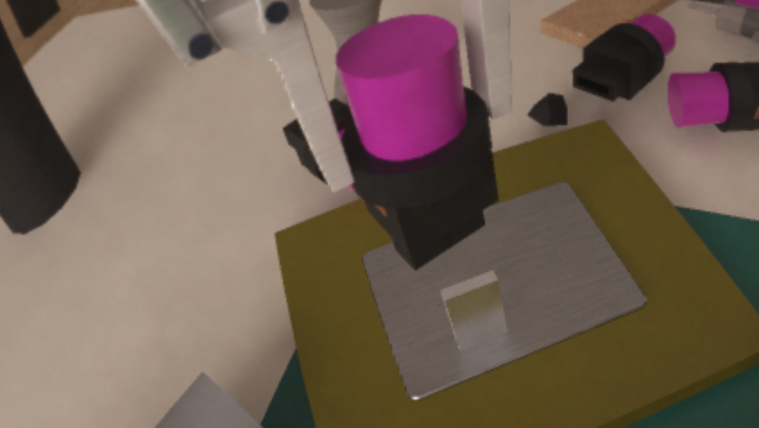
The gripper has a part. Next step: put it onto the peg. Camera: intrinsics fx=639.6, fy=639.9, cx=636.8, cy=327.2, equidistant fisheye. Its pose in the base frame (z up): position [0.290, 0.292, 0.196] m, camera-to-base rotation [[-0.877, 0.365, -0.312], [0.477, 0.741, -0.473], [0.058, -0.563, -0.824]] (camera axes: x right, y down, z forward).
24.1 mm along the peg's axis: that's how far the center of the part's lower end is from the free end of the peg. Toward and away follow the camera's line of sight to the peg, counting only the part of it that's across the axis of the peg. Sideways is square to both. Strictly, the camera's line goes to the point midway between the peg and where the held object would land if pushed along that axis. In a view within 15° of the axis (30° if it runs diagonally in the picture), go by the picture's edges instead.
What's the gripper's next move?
Roll the part 17 deg clockwise, as seen from its upper end. Move the part 4.7 mm right. Then slide it straight on.

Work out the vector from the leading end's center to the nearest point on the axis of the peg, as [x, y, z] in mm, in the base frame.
[-4.7, 0.4, 0.0]

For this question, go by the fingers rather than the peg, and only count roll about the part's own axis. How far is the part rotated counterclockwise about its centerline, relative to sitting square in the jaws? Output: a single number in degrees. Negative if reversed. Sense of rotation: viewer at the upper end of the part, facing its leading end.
+8

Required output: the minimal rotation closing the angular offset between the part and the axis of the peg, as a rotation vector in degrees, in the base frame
[0, 0, 0]

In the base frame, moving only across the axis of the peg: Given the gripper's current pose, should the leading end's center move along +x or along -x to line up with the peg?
-x

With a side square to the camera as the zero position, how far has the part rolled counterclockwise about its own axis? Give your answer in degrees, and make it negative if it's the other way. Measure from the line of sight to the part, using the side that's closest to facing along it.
+24

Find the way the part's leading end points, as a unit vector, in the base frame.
[0.00, 0.00, -1.00]

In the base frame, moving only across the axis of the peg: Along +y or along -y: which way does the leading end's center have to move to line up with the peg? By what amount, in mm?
0.4 mm +y
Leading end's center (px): (440, 237)
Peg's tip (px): (469, 285)
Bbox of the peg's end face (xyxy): [440, 270, 497, 300]
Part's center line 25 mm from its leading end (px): (423, 170)
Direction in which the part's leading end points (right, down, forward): [-0.06, 0.56, 0.82]
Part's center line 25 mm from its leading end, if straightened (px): (423, 170)
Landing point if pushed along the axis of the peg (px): (454, 289)
